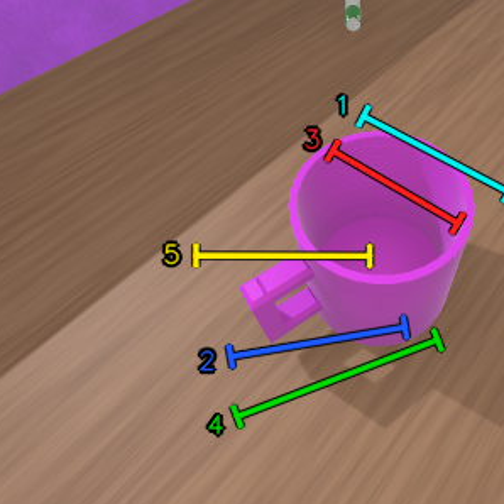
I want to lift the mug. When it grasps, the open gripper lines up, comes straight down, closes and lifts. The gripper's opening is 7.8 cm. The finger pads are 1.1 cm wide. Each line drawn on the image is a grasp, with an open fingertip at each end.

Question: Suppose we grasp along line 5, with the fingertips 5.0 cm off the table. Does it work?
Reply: Yes.
